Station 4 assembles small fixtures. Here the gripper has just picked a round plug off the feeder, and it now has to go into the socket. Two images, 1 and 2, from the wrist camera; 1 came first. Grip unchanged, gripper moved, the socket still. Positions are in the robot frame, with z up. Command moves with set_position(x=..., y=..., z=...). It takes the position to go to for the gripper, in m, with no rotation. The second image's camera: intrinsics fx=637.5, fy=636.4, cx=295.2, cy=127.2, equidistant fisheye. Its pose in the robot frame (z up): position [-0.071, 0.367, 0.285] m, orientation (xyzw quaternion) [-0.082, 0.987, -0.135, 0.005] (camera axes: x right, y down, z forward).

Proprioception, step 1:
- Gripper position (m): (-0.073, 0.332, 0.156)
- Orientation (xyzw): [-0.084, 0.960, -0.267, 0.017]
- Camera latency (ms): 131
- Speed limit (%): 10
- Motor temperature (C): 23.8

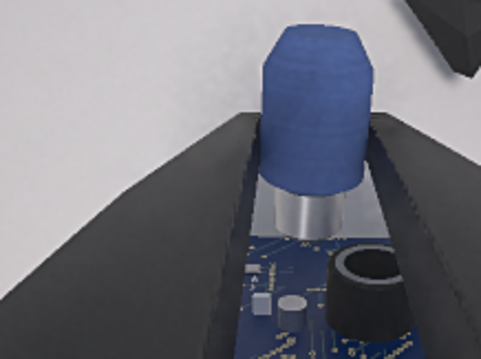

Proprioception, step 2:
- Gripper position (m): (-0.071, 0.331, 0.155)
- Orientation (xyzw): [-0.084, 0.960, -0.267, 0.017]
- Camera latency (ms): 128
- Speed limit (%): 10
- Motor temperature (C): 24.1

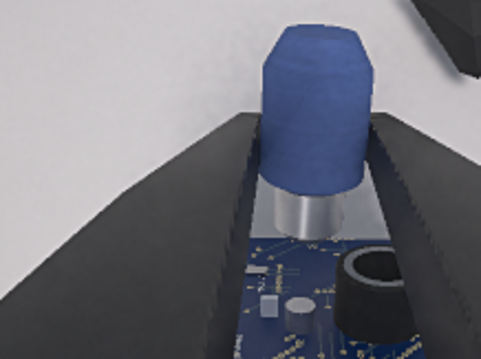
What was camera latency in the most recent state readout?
128 ms
